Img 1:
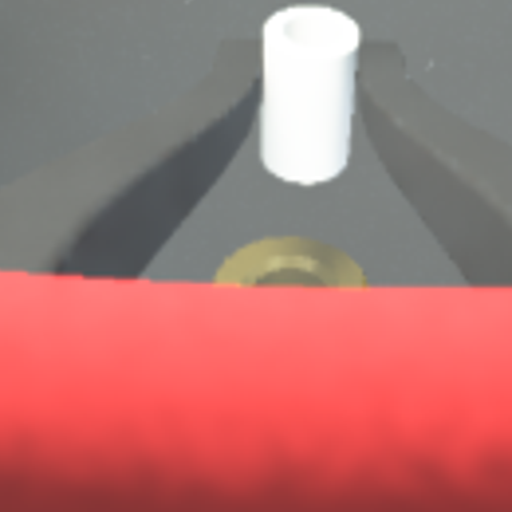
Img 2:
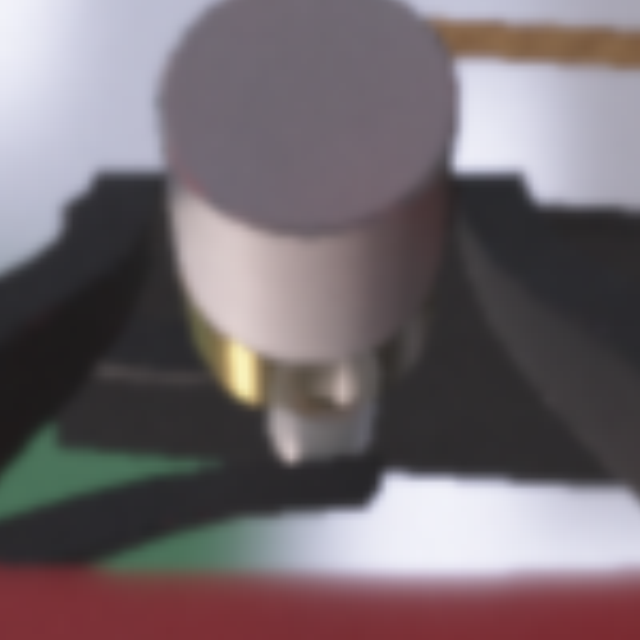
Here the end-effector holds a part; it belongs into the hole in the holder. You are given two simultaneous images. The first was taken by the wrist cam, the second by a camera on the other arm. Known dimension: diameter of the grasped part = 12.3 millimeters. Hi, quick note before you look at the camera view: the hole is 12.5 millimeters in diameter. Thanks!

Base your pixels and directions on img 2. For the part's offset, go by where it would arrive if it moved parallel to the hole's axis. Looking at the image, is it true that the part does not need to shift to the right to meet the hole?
Yes
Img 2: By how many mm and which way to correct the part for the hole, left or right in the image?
2 mm left
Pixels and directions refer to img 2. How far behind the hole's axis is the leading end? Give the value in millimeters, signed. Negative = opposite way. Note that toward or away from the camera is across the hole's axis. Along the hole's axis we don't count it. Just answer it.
2
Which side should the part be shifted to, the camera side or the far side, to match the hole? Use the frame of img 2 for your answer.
The camera side, 2 mm.
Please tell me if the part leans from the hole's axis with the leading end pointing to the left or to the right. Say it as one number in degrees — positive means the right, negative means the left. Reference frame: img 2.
2
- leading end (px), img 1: [304, 154]
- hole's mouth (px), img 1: [290, 288]
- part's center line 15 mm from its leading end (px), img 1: [309, 67]
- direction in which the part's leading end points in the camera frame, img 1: [-0.05, 0.85, 0.52]
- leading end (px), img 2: [326, 374]
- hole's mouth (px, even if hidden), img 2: [310, 301]
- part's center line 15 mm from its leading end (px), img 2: [322, 413]
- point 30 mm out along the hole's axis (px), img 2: [311, 401]
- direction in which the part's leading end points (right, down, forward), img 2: [0.02, -0.48, -0.88]
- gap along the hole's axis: 26 mm
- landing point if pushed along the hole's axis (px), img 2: [327, 285]
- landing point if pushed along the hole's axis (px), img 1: [301, 281]
